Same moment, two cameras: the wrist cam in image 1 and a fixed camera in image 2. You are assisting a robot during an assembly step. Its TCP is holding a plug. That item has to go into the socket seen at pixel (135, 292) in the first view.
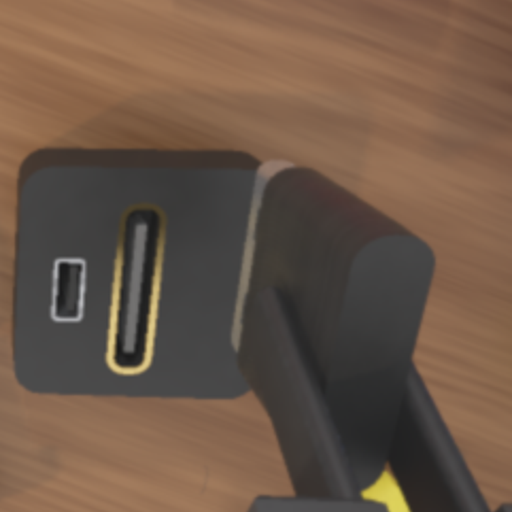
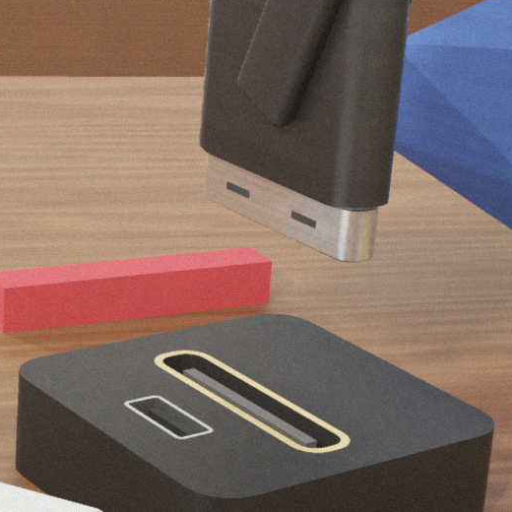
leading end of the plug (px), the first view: (261,259)
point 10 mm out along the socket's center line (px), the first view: (145,314)
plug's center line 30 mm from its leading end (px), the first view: (342,345)
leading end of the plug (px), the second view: (285,225)
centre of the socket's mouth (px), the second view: (248,398)
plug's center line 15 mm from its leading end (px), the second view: (294,125)
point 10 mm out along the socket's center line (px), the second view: (253,330)
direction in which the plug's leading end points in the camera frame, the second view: [-0.08, 0.95, 0.31]
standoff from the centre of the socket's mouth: 18.1 mm
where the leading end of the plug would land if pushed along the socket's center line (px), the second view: (274,342)
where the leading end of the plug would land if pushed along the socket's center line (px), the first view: (229,223)
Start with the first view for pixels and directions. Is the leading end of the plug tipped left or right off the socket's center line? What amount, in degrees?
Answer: left, 0.7°
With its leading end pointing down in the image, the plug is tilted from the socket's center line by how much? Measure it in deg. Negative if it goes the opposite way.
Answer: 0.2
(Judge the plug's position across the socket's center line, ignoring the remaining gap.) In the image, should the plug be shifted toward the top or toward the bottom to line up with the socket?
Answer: Toward the bottom
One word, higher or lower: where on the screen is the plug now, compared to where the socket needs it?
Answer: higher
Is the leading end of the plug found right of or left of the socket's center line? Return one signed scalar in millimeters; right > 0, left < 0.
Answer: 16.3
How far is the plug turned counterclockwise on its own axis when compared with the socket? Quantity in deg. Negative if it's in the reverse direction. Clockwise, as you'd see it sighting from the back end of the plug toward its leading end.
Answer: 0.0
